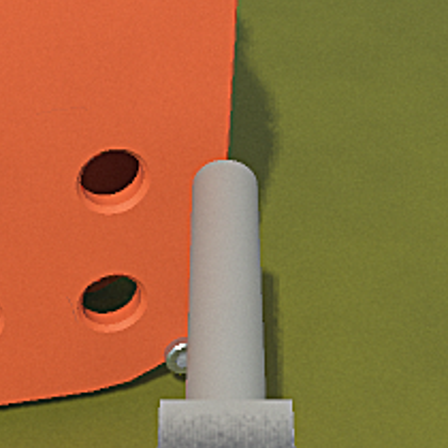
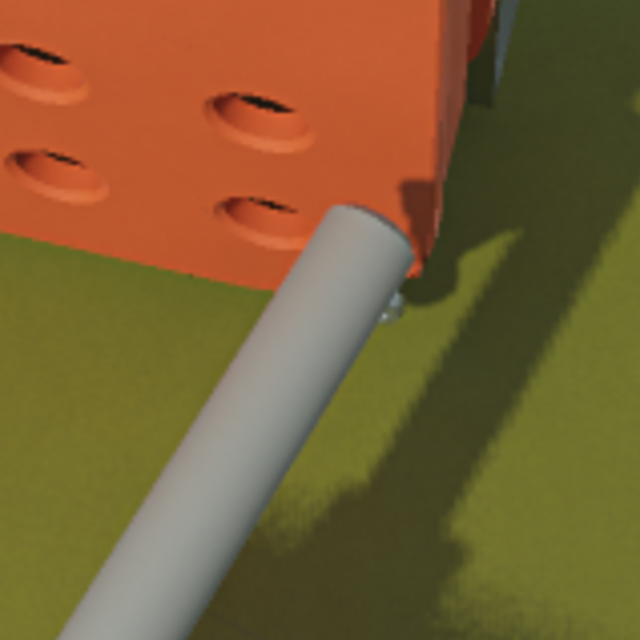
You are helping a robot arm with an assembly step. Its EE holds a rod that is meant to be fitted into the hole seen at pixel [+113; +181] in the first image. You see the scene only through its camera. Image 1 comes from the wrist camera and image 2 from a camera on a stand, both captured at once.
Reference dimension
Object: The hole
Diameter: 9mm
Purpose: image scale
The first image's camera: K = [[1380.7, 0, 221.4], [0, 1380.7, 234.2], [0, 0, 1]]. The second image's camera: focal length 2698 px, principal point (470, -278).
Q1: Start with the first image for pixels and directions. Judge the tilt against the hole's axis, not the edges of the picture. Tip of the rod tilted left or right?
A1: Right
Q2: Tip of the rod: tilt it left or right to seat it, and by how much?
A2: Left by 15°
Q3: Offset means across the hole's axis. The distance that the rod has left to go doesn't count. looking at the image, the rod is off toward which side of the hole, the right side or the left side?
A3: the right side
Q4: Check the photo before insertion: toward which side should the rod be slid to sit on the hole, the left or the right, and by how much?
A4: The left, 14 mm
